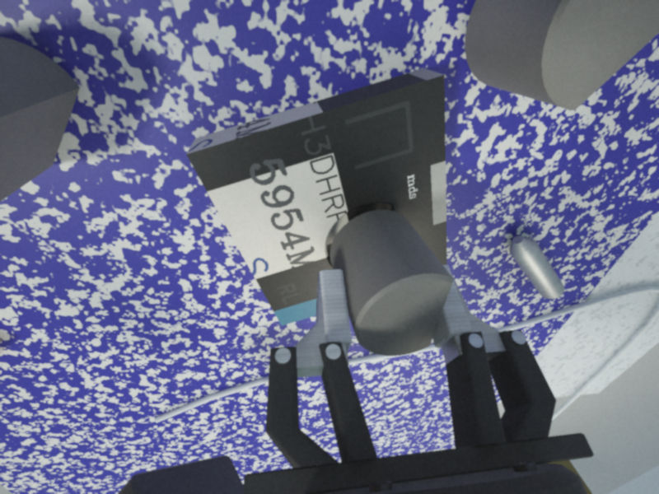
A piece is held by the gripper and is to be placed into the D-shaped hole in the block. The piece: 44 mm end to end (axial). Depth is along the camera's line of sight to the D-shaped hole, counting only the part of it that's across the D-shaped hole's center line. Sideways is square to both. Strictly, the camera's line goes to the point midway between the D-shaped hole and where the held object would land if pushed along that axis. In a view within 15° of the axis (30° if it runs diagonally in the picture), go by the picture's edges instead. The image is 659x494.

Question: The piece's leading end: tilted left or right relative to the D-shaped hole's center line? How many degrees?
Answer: 2° left
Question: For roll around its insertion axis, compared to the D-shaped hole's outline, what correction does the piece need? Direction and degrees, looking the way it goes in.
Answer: Counterclockwise 17°
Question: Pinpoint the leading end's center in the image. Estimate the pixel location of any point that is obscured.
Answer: (372, 248)
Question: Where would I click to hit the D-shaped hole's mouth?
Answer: (371, 243)
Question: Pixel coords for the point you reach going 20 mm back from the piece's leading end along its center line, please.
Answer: (388, 276)
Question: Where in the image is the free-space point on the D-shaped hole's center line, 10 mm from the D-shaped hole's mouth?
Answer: (377, 257)
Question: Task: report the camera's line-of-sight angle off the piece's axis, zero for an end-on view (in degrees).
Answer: 40
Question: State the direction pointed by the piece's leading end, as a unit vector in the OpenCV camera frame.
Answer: [-0.21, -0.58, 0.79]
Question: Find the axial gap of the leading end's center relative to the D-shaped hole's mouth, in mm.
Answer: 3
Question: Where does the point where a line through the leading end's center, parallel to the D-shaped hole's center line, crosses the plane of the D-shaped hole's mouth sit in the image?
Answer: (371, 244)
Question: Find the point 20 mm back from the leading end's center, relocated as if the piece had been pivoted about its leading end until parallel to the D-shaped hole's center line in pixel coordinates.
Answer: (386, 277)
